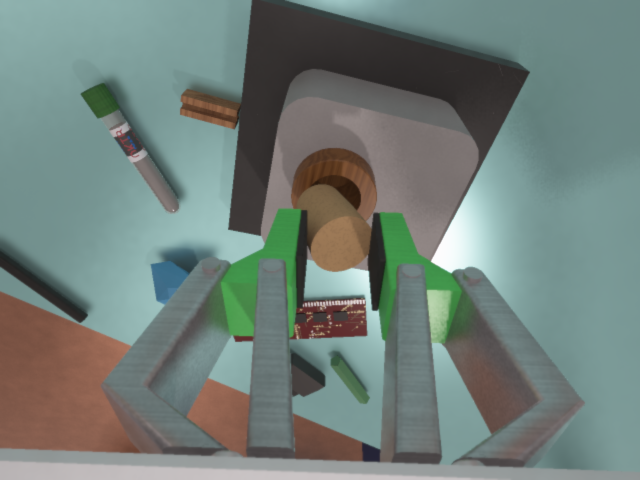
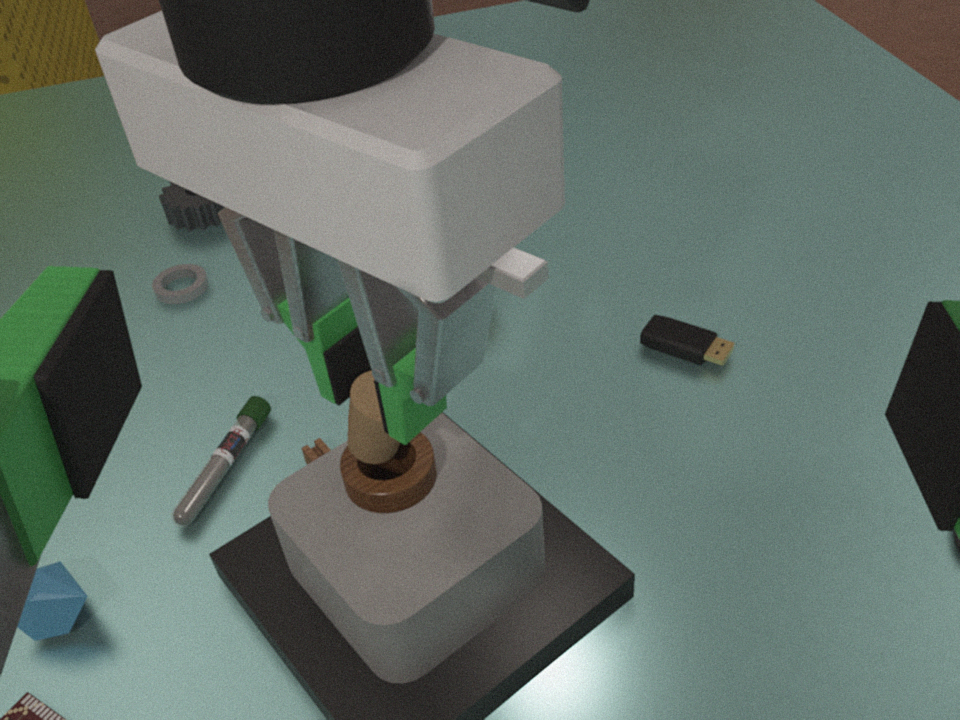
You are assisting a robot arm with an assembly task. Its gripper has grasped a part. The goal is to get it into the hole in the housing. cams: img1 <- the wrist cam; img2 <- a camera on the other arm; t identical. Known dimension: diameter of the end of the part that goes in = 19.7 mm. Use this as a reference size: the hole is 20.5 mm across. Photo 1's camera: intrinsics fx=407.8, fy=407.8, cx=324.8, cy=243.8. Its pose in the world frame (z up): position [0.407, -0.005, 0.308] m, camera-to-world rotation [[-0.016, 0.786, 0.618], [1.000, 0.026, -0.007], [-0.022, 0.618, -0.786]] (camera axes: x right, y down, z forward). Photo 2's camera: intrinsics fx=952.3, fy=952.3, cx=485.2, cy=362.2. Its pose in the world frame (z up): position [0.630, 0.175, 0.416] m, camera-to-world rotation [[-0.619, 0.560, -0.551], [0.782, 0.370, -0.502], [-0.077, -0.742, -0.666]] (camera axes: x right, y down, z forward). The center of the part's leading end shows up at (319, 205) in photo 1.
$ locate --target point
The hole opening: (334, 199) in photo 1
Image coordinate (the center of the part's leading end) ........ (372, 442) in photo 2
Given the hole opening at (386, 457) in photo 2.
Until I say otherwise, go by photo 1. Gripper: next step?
Swing the part's rear end 18° left and 5° farther from the camera, pivoting on its leading end. Shift the part 5 mm right. Then slide it straight in.
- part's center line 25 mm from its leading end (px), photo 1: (340, 242)
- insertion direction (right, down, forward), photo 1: [0.02, -0.62, 0.79]
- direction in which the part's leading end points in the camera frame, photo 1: [-0.29, -0.54, 0.79]
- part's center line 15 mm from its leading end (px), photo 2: (378, 416)
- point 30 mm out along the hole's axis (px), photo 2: (372, 394)
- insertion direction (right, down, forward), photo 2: [0.08, 0.74, 0.67]
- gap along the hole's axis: 5 mm
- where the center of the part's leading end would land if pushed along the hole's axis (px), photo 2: (374, 451)
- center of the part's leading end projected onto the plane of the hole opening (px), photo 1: (319, 199)
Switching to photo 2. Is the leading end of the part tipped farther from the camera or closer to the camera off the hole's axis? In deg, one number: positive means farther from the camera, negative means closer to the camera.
12
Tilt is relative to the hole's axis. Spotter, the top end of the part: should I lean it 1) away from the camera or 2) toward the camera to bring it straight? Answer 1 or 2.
1
